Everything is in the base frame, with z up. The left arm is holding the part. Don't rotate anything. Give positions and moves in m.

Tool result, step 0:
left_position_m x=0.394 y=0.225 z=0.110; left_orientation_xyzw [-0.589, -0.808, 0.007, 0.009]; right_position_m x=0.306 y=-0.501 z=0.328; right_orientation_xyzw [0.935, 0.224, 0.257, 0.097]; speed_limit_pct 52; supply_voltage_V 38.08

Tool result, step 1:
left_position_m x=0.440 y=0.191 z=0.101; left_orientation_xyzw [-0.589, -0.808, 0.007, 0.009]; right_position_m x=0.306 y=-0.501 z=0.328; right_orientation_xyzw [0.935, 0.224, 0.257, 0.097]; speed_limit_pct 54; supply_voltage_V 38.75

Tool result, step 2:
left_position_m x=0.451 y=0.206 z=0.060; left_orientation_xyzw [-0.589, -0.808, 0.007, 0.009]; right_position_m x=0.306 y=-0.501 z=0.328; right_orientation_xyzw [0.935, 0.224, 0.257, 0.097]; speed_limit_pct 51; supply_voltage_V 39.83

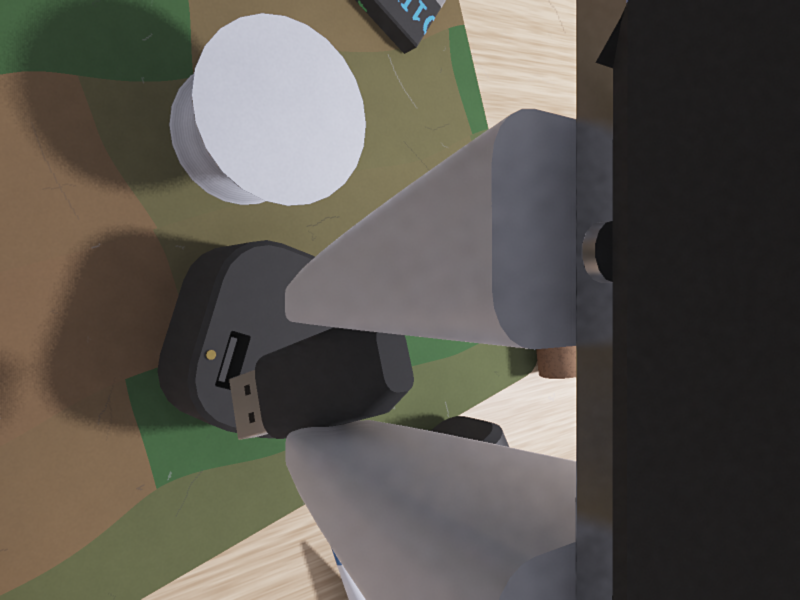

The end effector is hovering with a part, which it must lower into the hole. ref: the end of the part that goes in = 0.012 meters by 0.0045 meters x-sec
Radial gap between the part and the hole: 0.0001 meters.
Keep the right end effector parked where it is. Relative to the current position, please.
x=0.000 y=0.000 z=0.000
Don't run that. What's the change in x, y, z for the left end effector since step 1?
x=0.011 y=0.015 z=-0.041
